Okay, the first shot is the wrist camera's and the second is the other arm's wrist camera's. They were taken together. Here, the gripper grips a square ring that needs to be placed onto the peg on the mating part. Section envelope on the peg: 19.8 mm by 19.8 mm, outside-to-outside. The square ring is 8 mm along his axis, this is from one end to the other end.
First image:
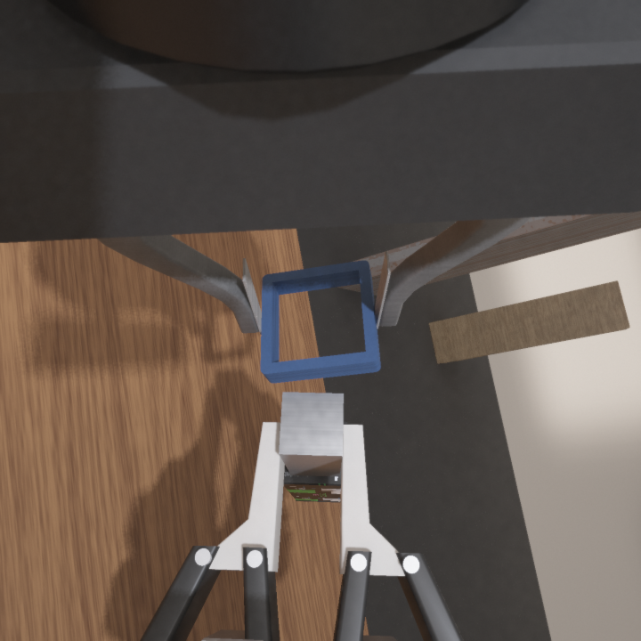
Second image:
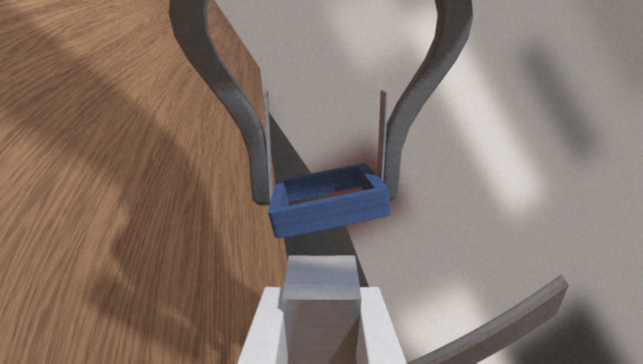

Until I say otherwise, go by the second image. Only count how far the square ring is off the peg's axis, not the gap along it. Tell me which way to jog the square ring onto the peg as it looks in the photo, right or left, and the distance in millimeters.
Left, 1.9 millimeters
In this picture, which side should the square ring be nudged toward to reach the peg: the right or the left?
It should be nudged toward the left.
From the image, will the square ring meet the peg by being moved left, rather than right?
Yes
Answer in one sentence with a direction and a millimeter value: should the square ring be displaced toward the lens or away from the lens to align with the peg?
It should be displaced 30.5 mm toward the lens.
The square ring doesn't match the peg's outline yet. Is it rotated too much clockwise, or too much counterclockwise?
It's rotated too much counterclockwise.
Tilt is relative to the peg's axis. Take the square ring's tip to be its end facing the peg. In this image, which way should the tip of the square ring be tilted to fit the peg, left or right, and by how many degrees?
Left, 11 degrees
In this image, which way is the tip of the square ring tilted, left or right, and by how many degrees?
Right, 11 degrees
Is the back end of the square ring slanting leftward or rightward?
It slants leftward.
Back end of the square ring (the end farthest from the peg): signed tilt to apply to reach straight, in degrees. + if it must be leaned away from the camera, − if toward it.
-4°
